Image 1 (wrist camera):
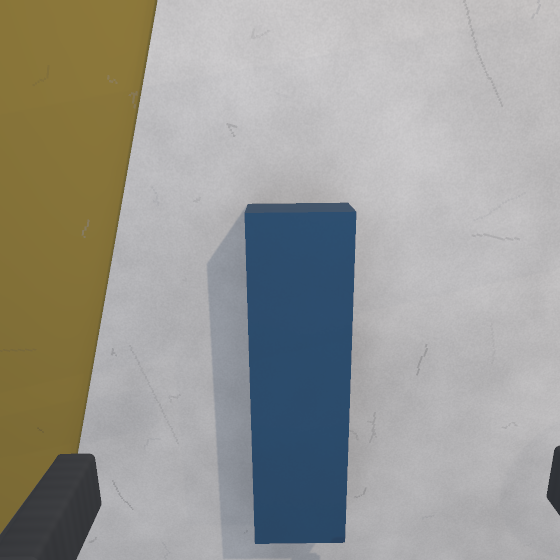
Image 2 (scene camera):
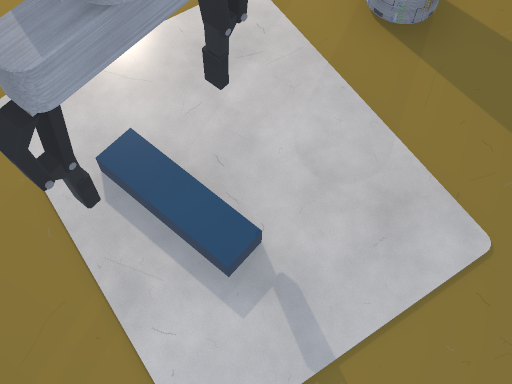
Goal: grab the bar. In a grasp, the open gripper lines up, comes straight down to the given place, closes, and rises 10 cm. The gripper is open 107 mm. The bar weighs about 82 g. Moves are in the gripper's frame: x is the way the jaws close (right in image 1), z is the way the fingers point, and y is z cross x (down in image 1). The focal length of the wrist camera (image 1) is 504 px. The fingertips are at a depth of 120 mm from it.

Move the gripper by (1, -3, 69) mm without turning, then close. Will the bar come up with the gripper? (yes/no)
yes
